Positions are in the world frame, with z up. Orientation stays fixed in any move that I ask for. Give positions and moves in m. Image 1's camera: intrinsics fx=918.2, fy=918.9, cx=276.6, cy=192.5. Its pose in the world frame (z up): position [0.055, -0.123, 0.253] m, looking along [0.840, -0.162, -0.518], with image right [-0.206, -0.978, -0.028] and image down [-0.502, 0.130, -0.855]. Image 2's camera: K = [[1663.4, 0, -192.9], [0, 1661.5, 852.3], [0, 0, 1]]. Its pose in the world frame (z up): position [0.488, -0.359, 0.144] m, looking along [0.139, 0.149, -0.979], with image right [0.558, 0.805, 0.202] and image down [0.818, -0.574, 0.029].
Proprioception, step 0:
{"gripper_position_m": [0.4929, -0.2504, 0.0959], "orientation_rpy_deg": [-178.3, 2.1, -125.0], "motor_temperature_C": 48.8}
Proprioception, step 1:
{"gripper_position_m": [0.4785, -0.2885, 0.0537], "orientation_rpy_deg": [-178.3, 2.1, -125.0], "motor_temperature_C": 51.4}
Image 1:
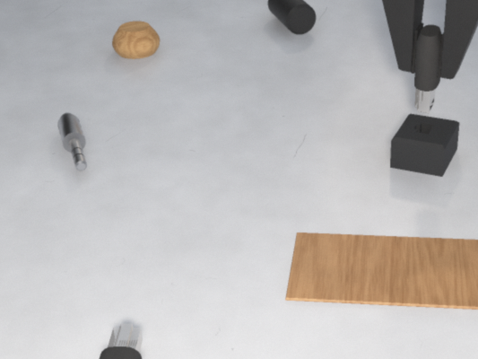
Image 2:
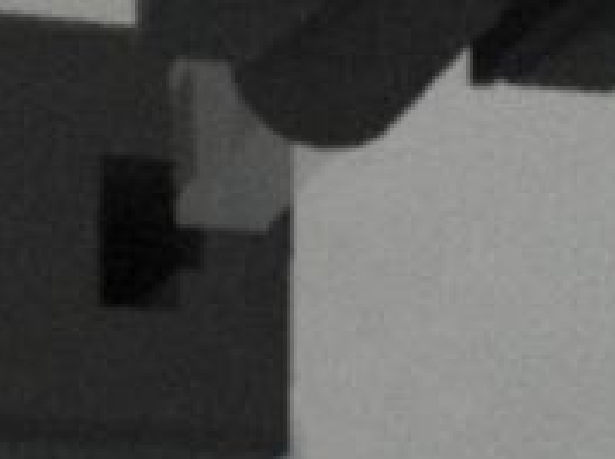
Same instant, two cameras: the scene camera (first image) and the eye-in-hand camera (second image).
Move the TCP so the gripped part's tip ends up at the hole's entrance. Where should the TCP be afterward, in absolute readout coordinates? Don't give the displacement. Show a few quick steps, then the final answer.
Now at [0.4785, -0.2885, 0.0537]
Move by [0.0010, -0.0007, -0.0136]
x: 0.4785 + 0.0010 = 0.4795
y: -0.2885 - 0.0007 = -0.2892
z: 0.0537 - 0.0136 = 0.0401
Answer: [0.4795, -0.2892, 0.0401]
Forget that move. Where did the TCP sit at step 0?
[0.4929, -0.2504, 0.0959]
